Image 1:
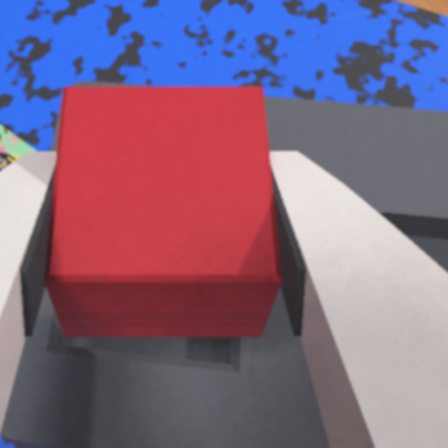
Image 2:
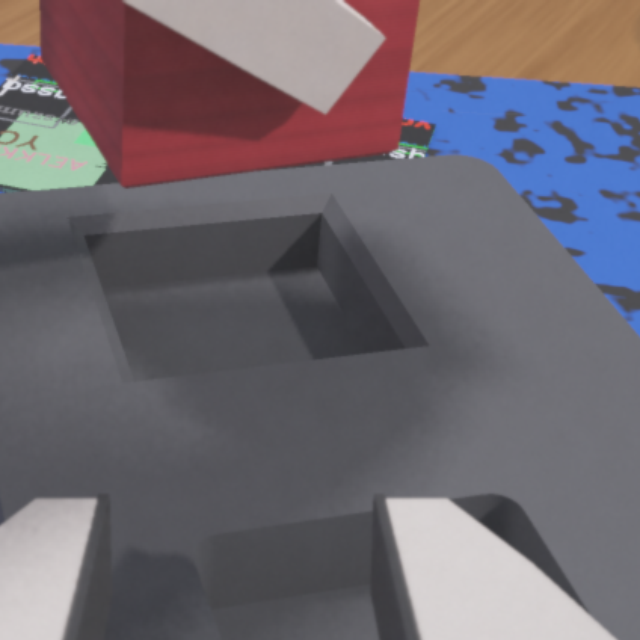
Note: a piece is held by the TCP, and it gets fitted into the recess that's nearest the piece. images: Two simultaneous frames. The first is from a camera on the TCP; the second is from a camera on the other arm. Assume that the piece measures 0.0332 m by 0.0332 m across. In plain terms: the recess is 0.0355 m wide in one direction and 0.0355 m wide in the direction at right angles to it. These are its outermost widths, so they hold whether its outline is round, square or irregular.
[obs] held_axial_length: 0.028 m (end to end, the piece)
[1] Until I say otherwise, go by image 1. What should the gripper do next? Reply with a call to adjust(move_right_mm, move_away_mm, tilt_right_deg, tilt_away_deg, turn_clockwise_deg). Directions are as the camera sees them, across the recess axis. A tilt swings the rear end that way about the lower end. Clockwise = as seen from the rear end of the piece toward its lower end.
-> adjust(-2.1, 5.9, 0, -1, 6)
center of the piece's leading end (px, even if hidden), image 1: [162, 245]
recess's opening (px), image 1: [153, 267]
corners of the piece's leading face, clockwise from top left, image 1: [82, 169], [243, 169], [255, 333], [70, 333]
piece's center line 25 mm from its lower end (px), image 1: [163, 181]
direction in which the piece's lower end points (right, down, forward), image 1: [0.00, 0.58, 0.81]
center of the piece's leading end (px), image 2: [211, 108]
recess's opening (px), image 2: [238, 278]
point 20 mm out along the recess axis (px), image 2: [246, 143]
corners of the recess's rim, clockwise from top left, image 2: [83, 223], [323, 201], [409, 338], [135, 371]
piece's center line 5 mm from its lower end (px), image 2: [214, 70]
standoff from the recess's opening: 27 mm
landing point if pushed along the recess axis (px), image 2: [203, 294]
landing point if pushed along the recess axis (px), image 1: [163, 294]
